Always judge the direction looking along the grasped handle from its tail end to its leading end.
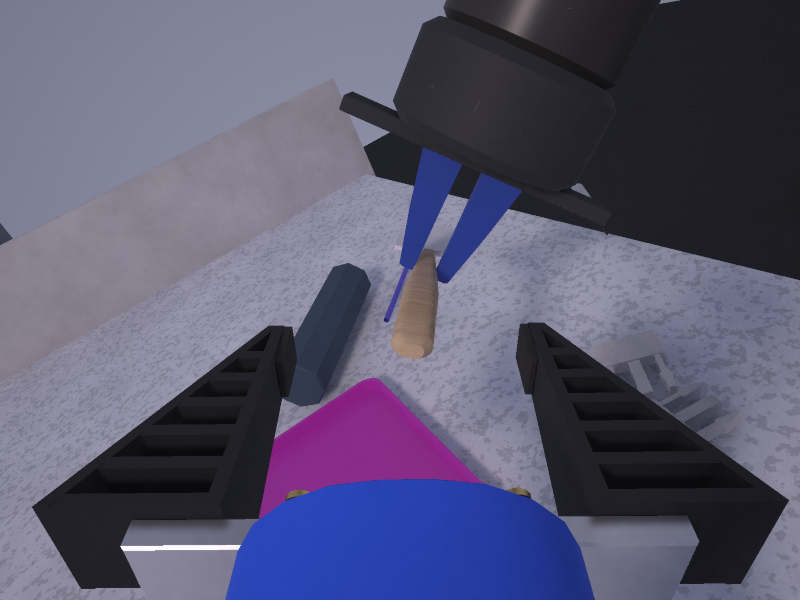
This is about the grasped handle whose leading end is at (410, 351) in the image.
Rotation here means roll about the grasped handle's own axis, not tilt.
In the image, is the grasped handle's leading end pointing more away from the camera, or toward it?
toward

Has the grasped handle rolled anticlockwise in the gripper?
no
